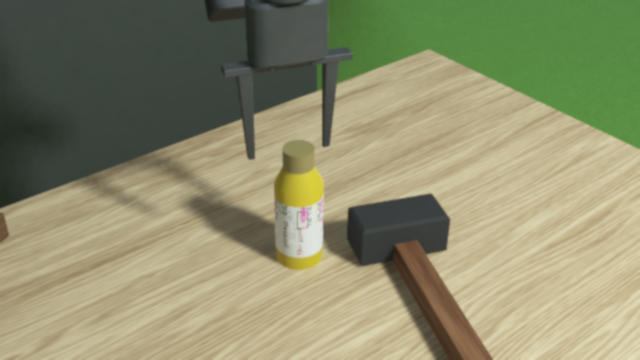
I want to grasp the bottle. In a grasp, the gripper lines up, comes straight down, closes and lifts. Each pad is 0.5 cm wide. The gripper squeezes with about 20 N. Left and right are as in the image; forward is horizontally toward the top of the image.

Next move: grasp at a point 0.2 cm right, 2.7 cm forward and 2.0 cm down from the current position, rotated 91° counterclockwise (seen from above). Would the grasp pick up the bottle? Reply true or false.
false
